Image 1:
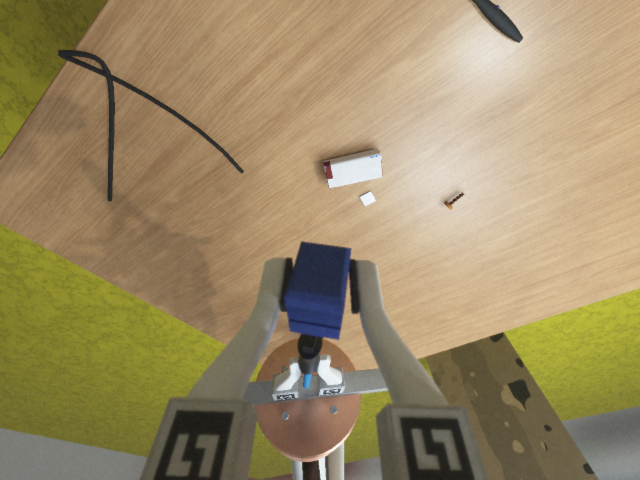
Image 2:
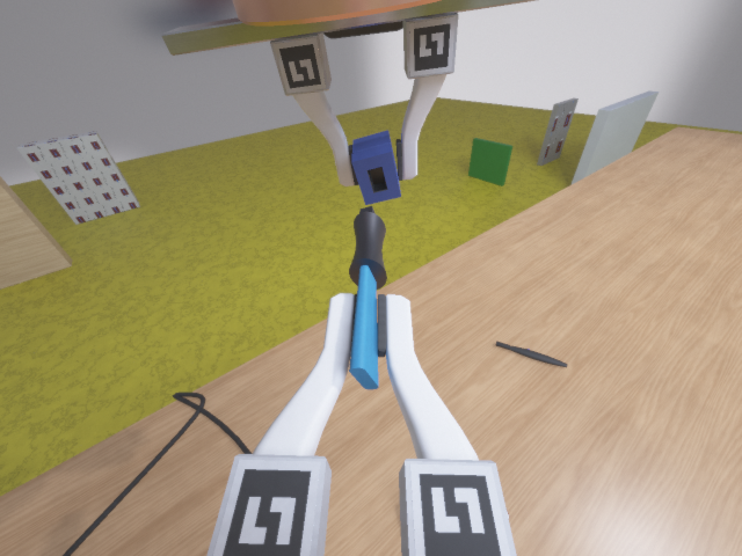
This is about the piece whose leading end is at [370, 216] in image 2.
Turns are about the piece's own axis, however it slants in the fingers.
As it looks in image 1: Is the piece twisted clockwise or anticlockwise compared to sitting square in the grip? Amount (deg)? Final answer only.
clockwise, 19.8 degrees
